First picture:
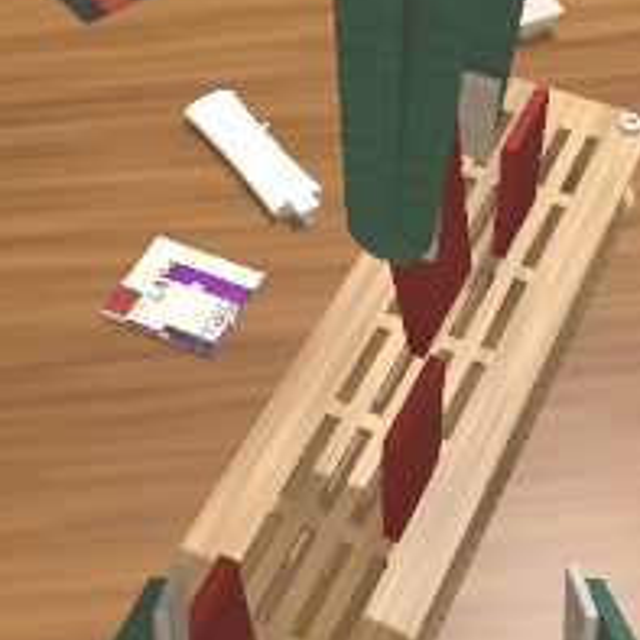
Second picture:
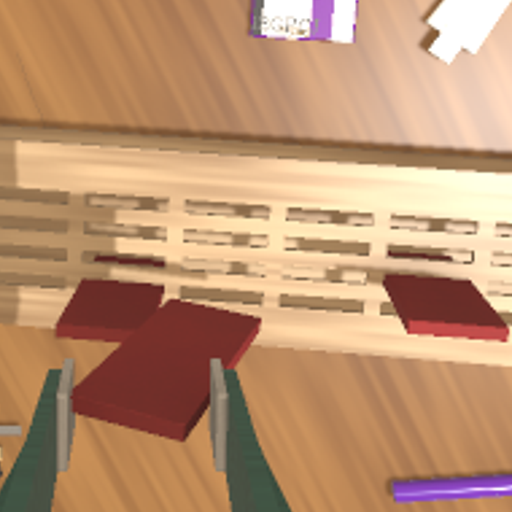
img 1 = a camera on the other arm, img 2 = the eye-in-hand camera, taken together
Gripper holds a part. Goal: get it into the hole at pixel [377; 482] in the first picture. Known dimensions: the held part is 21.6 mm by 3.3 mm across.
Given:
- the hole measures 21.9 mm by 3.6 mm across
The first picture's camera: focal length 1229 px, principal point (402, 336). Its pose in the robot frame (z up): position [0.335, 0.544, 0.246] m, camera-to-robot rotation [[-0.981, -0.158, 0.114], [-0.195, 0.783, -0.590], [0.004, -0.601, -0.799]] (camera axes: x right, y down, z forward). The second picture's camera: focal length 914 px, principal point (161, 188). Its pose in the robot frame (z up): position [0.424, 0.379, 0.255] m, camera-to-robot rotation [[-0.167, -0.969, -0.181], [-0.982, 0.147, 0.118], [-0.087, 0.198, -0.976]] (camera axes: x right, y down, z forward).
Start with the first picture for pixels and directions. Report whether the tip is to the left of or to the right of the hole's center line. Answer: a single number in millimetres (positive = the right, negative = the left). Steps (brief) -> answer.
Tip at (441, 311), hole at (377, 482)
Gap along the axis ≈ 29.6 mm
Pushed straight in, it lands at (437, 395)
Its miss has a component of 57.9 px to the right
Scale that way ≈ 4.74 px/mm
Offset = 57.9 / 4.74 = 12.2 mm
=> +12.2

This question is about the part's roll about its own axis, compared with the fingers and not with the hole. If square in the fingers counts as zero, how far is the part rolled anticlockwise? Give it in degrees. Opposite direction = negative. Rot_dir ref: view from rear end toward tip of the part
-6

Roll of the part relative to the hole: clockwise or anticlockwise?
clockwise

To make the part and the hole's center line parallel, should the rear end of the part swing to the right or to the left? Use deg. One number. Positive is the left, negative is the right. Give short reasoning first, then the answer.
Tip at (441, 311)
10 mm back along its center line: (437, 288)
If it were straight, that would be at (442, 279)
The difference has a component of 5.0 px to the left
At about 5.26 px/mm, that's 5.0 / 5.26 = 1.0 mm
Its rear end leans asin(1.0 / 10) = 6° that way, so its tip points to the right
=> -6

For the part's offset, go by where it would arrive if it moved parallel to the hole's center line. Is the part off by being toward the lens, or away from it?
Away from the lens, 22.0 mm.

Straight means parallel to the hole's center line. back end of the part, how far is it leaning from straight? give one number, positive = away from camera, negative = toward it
-12°

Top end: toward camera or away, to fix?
away
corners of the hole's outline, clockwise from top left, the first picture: (391, 438), (407, 444), (363, 529), (347, 522)
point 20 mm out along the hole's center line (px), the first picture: (376, 430)
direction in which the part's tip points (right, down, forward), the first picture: [0.09, 0.42, 0.90]
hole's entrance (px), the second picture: (123, 259)
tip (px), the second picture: (215, 314)
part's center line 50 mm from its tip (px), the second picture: (141, 398)
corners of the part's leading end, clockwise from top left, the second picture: (171, 297), (261, 317), (259, 330), (169, 310)
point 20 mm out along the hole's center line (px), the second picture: (113, 282)
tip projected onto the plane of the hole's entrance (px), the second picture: (218, 276)
